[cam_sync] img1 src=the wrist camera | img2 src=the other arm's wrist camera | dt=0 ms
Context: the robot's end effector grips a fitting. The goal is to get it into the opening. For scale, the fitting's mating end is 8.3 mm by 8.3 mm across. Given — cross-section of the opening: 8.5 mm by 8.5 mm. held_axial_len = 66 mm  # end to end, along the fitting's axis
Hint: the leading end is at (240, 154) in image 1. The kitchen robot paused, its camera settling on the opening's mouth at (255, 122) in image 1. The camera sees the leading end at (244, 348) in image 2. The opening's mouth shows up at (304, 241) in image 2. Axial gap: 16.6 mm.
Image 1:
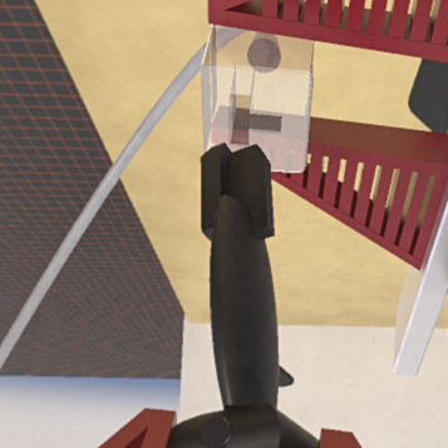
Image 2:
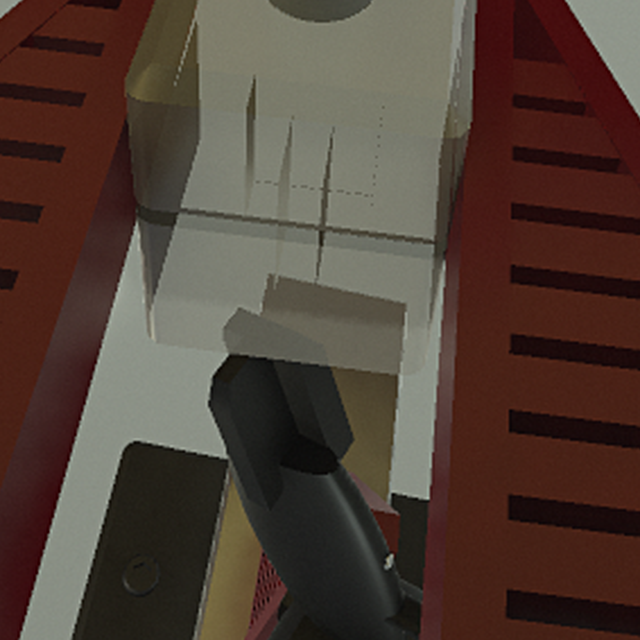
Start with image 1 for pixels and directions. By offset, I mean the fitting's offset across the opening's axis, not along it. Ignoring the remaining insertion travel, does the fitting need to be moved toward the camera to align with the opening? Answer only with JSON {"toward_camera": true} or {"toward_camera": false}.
{"toward_camera": false}
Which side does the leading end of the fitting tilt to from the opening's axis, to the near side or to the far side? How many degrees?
near side, 16°
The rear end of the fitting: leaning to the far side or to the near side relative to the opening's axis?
far side
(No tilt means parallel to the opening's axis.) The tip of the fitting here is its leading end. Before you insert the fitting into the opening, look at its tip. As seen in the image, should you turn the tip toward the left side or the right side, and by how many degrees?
The right side, 8 degrees
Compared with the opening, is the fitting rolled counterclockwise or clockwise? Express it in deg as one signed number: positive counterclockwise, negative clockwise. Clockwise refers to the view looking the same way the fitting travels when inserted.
+27
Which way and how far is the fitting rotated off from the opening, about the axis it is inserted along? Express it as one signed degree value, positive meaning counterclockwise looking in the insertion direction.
+27°
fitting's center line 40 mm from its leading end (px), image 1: (250, 417)
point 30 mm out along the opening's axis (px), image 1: (241, 238)
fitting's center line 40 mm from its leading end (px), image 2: (350, 623)
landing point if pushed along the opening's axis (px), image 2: (245, 218)
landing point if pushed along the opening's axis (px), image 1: (248, 96)
